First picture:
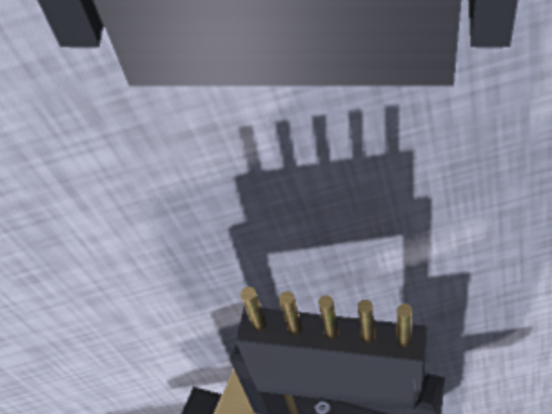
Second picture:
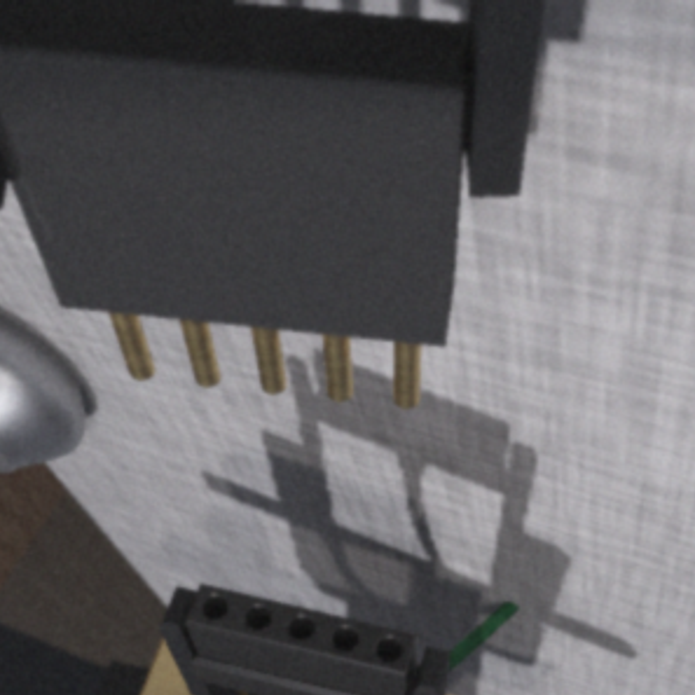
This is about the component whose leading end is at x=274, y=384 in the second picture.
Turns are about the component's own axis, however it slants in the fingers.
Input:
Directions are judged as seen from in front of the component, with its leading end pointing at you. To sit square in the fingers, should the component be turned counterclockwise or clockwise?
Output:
clockwise
